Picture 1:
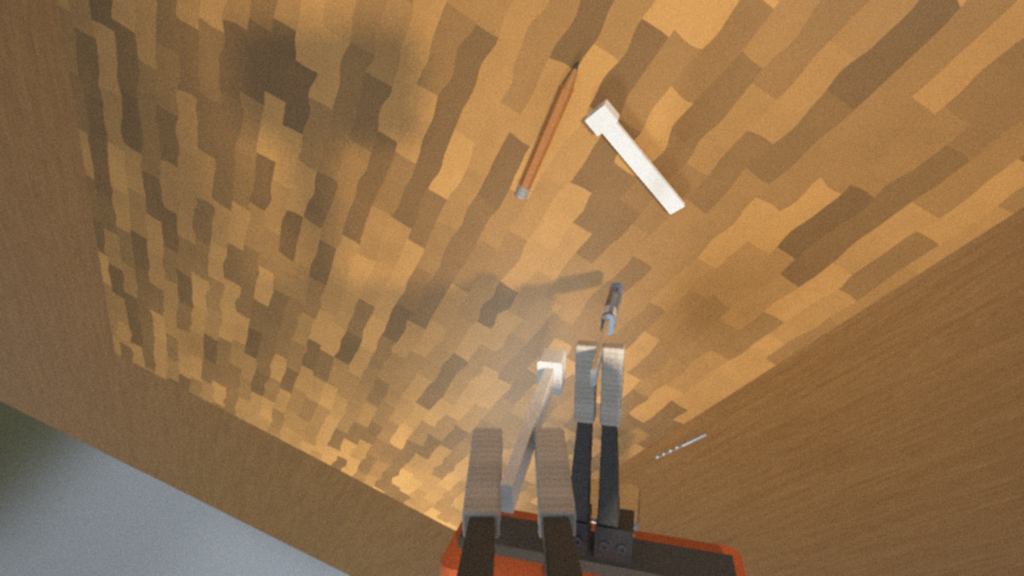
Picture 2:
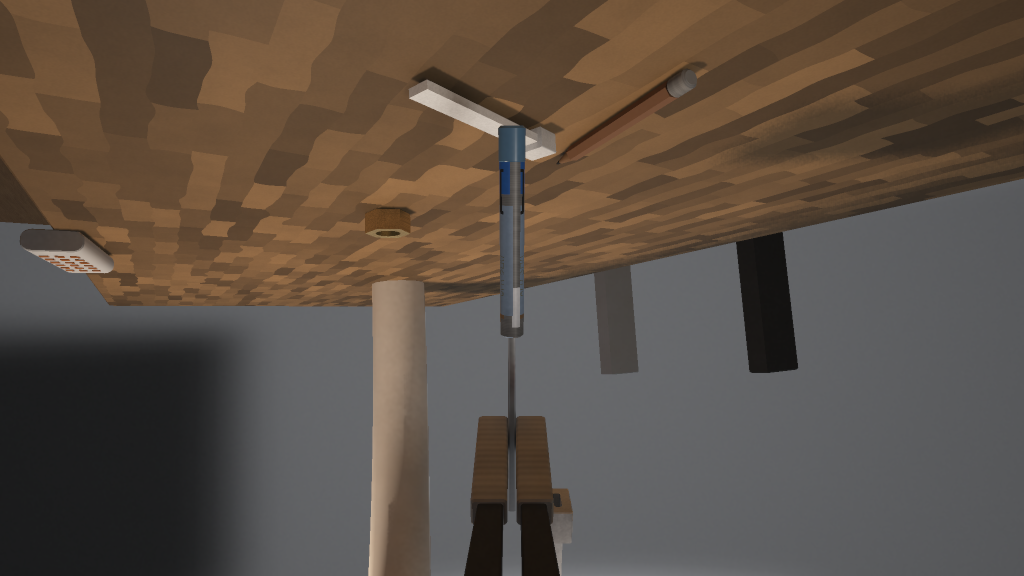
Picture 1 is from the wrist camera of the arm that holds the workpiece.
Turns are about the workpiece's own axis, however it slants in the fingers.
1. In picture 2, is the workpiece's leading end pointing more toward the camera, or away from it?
toward
